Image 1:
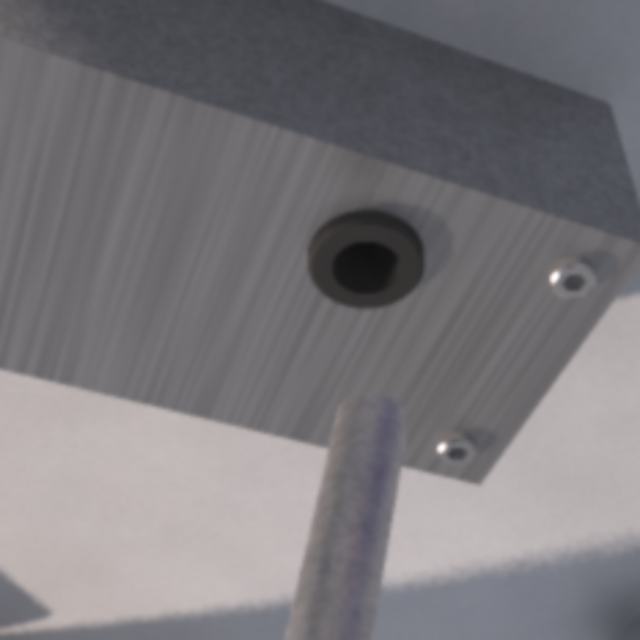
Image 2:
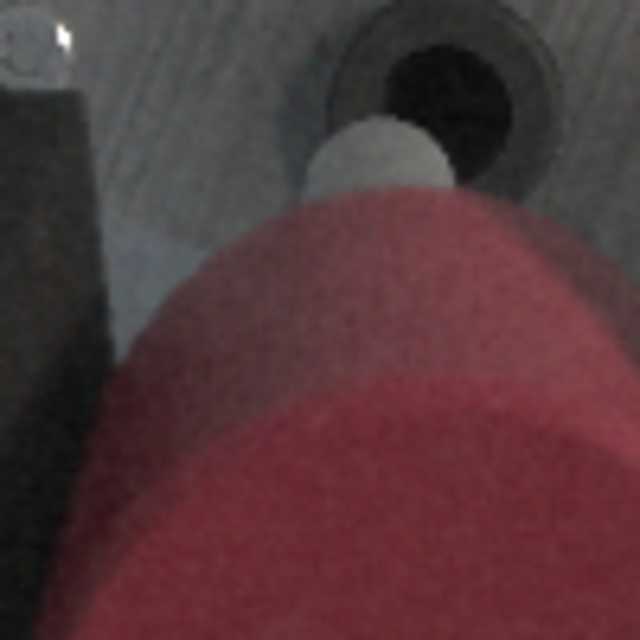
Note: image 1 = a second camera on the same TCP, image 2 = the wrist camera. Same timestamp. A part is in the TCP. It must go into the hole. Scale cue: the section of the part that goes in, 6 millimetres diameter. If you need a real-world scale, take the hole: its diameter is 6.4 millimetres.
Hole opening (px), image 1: x=366, y=268
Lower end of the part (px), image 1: x=372, y=418
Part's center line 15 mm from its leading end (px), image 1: x=342, y=568
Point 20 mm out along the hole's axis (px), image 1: x=370, y=429
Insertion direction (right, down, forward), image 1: [-0.02, -0.72, 0.69]
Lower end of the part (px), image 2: x=378, y=195
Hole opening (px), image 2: x=442, y=115
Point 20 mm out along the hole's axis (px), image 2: x=376, y=226
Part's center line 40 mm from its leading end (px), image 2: x=406, y=593
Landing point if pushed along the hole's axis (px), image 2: x=438, y=99
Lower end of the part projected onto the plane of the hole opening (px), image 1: x=368, y=274
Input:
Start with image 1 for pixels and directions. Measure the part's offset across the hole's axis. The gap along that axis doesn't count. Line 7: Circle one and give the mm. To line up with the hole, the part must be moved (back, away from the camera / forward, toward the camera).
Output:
Forward, toward the camera, 0.7 mm
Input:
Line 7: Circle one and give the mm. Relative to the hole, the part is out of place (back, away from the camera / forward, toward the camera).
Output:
Back, away from the camera, 0.7 mm
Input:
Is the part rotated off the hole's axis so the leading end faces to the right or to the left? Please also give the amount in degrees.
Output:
Right, 10°
